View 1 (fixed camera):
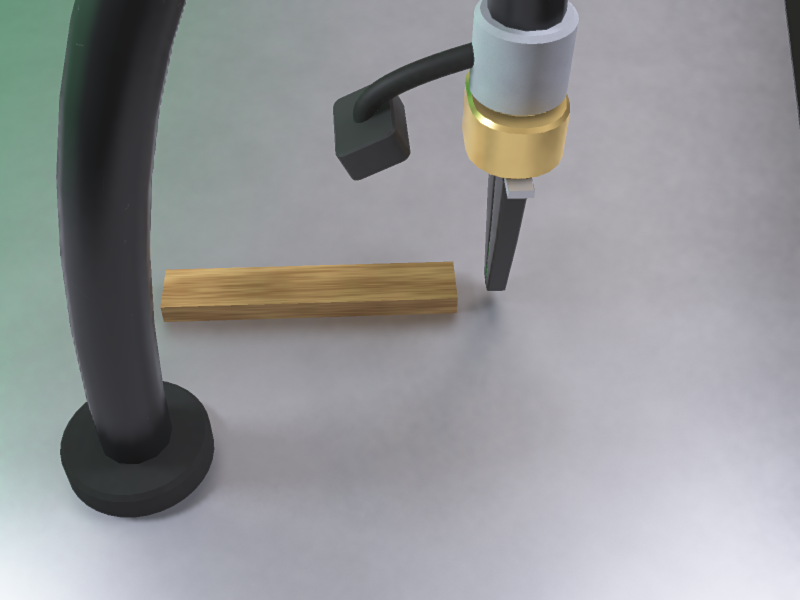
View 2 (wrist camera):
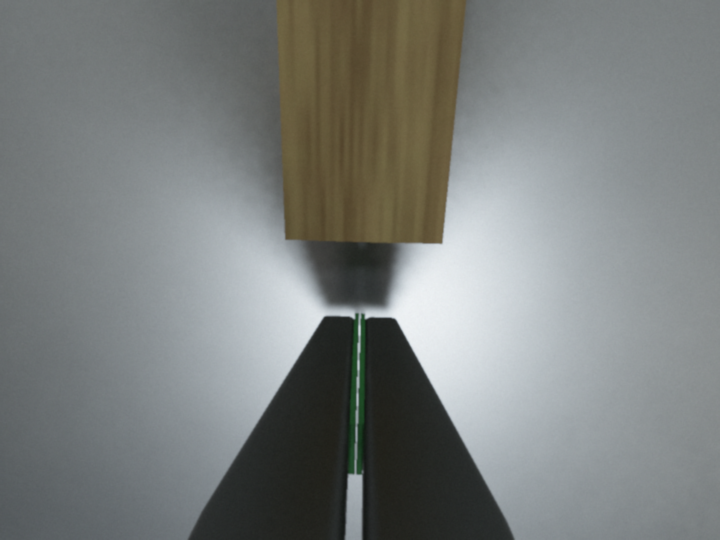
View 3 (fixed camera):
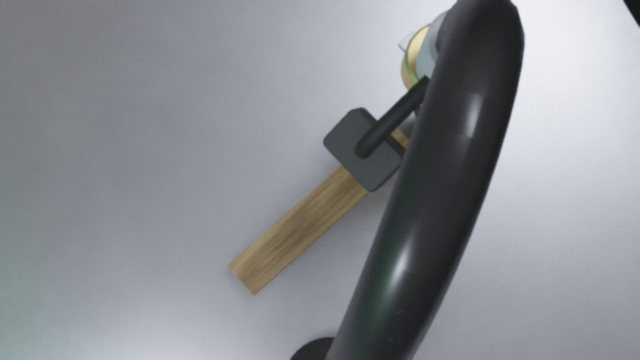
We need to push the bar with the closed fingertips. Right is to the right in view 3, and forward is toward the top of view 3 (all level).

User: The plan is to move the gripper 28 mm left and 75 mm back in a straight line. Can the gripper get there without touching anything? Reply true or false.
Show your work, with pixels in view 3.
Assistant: Path of the gripper's tip: [425, 116] to [396, 194]
Height above the table: 11 mm to 11 mm
After 25 mm, a finger hits the bar at [411, 143].
Answer: false
